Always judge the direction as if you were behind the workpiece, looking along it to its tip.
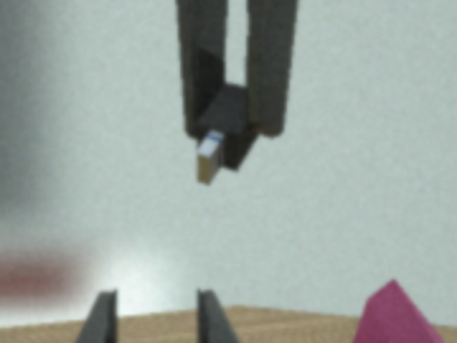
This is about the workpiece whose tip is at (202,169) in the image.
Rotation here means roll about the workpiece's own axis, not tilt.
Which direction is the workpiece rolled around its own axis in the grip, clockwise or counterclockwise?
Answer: counterclockwise

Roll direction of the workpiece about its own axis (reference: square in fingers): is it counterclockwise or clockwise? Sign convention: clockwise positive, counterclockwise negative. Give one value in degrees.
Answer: -27
